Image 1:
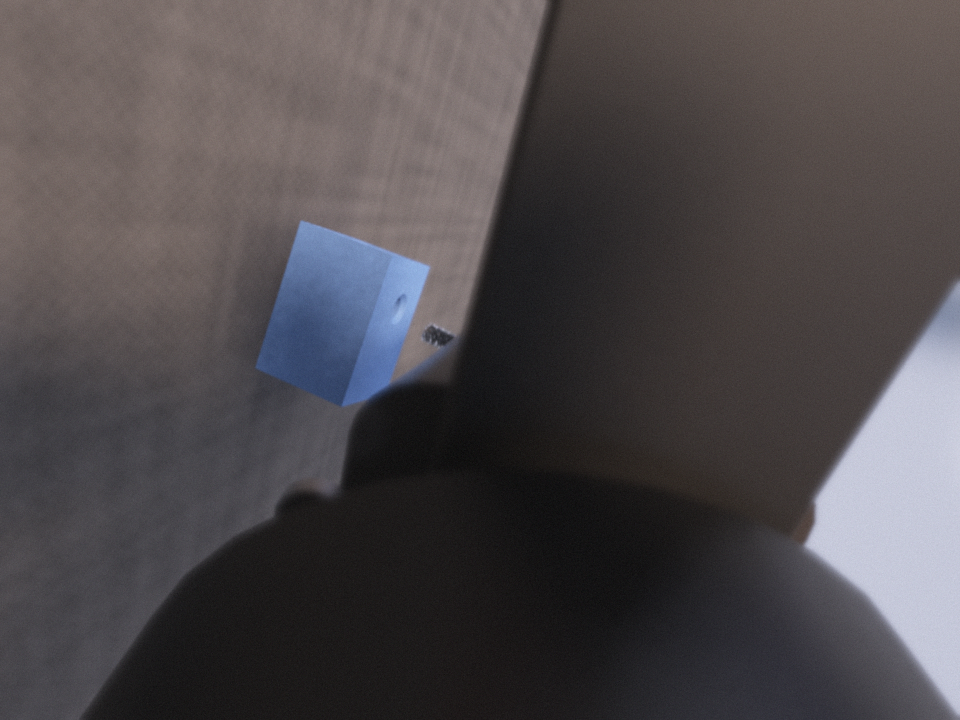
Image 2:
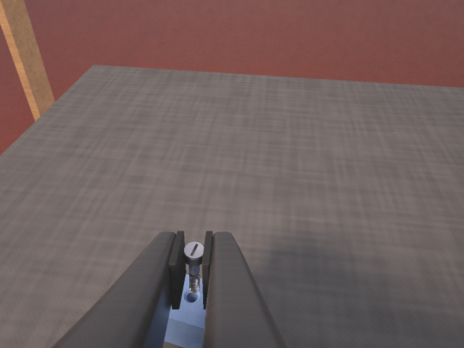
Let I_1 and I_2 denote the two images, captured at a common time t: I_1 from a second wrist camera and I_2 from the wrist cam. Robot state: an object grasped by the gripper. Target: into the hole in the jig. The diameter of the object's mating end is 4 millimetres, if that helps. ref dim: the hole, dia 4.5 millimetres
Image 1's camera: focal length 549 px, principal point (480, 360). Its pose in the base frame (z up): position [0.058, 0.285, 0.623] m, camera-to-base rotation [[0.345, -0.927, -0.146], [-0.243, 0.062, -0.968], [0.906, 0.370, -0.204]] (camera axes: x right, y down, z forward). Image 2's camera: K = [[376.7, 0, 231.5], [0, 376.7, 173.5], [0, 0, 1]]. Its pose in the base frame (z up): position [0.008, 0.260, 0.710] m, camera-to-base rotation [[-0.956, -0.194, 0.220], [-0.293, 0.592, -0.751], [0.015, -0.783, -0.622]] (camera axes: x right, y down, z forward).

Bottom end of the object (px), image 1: (426, 331)
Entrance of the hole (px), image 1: (399, 309)
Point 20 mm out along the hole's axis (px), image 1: (491, 346)
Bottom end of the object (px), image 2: (194, 288)
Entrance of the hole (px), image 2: (192, 295)
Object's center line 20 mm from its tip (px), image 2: (194, 255)
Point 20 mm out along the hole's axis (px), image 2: (189, 262)
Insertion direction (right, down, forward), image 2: [-0.02, 0.78, 0.62]
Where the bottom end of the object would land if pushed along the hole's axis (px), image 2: (195, 299)
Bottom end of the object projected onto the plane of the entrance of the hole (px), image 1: (393, 318)

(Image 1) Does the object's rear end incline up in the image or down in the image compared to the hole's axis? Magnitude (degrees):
Down, 3.3 degrees

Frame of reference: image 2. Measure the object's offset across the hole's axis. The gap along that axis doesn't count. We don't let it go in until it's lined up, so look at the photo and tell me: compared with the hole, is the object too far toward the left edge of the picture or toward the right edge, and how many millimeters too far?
Toward the right edge, 1 mm

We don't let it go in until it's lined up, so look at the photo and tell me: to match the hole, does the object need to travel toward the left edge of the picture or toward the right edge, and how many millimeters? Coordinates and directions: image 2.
Toward the left edge, 1 mm
